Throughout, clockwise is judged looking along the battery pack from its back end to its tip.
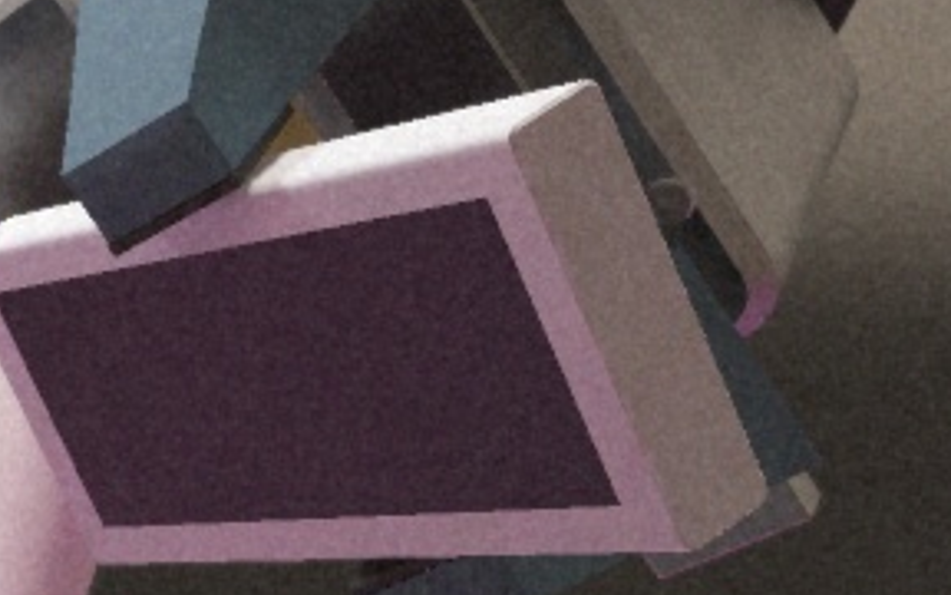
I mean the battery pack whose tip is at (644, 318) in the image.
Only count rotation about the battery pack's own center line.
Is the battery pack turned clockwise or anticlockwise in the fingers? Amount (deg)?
8.9° anticlockwise
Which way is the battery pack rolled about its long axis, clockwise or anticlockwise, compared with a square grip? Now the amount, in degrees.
8.9° anticlockwise
